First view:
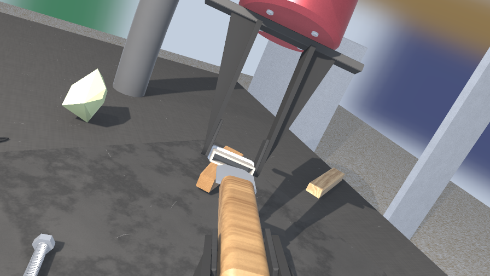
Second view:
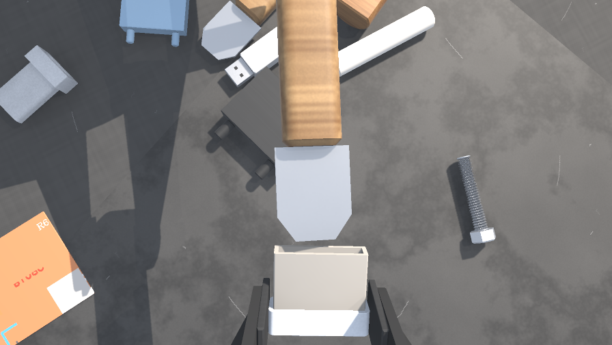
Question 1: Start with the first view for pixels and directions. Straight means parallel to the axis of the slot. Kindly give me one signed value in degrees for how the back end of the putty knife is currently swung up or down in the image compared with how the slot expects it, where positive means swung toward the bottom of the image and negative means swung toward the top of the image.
+13°

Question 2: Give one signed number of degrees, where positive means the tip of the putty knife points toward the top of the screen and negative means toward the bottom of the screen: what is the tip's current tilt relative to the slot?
13

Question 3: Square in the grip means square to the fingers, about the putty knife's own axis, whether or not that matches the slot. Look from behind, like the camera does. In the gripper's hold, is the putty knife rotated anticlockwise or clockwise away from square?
It's rotated clockwise by 17 degrees.

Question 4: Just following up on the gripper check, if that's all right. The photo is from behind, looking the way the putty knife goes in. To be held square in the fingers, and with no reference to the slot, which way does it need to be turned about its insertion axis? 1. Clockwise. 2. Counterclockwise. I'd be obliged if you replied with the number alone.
2

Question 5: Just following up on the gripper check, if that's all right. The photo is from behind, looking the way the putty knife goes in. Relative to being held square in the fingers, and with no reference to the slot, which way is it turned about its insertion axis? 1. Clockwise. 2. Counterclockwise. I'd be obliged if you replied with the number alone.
1

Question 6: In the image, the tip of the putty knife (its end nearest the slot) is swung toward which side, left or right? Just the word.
right

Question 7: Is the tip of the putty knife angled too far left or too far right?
Too far right

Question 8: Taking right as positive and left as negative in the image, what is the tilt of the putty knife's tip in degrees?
2°

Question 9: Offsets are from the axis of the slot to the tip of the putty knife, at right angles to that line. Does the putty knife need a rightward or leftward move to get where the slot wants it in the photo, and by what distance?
Leftward, 1.2 mm

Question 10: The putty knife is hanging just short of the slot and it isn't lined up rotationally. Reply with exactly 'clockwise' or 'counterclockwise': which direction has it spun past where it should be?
counterclockwise

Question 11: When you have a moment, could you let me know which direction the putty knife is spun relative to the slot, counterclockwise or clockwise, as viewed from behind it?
Counterclockwise

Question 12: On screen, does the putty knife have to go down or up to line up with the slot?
Up
